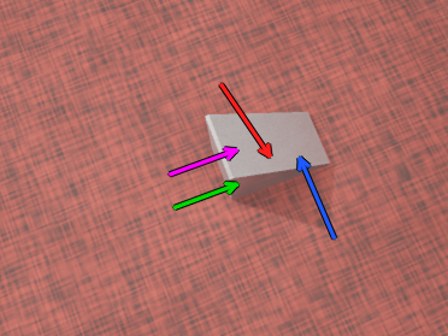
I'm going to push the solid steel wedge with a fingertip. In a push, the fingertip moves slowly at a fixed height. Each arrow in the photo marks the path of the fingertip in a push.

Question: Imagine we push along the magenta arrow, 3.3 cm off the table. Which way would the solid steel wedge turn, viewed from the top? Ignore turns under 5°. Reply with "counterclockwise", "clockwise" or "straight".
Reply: straight
